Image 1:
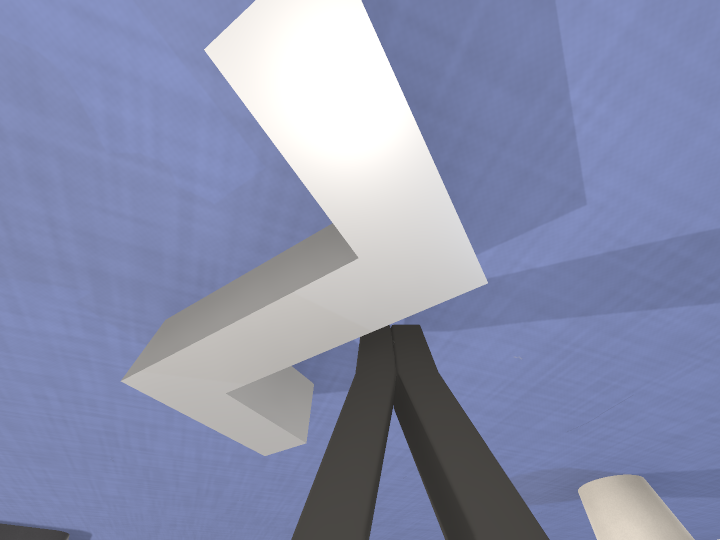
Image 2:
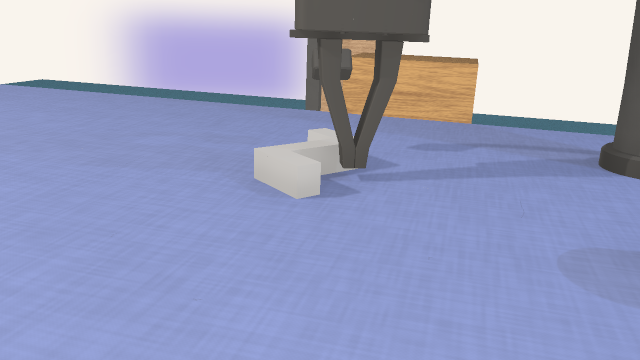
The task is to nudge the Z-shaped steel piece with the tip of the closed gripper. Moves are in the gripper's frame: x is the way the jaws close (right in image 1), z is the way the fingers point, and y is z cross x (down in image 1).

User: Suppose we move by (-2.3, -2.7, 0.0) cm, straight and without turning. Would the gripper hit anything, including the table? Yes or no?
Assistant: Yes
